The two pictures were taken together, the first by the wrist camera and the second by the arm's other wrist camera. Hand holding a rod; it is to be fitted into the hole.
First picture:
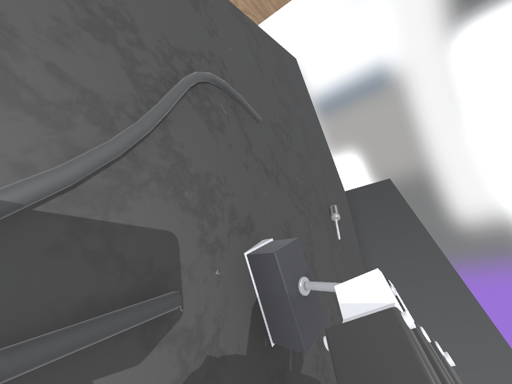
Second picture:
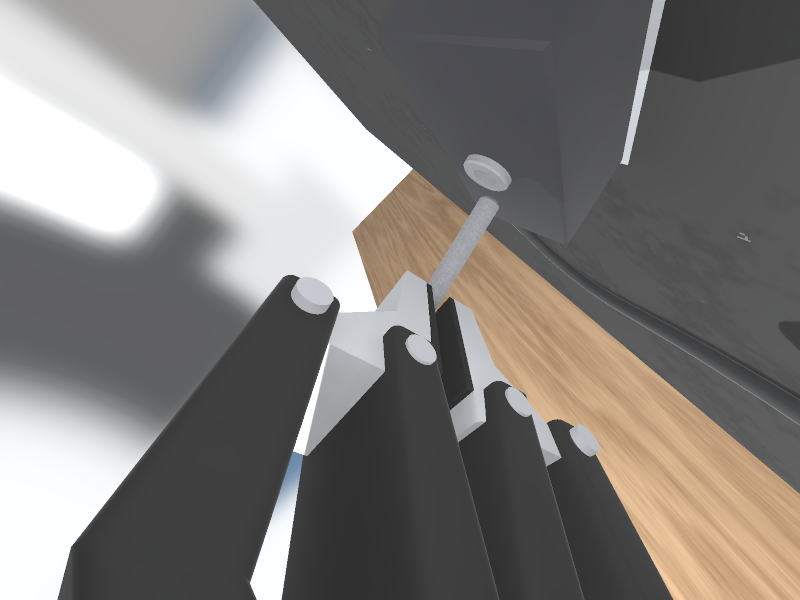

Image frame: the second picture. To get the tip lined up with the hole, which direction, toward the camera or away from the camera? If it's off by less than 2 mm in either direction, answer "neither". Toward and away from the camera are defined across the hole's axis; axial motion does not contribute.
neither
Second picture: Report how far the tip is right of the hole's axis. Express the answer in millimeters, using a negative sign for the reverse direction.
4
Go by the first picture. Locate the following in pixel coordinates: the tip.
(306, 285)
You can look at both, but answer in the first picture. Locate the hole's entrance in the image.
(306, 286)
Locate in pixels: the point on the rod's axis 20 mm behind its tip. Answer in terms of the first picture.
(338, 287)
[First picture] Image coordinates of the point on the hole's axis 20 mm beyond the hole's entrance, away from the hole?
(336, 288)
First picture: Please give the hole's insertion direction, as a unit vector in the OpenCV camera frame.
[-0.68, 0.26, 0.69]
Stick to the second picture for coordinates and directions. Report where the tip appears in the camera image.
(491, 200)
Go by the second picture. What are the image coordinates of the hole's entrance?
(484, 177)
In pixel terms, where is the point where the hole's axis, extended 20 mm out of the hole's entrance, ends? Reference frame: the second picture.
(434, 259)
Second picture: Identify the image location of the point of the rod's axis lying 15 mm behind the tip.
(454, 260)
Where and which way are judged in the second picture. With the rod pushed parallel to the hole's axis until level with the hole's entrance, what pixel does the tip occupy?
(499, 187)
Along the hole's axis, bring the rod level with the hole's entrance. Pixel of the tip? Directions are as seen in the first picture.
(302, 285)
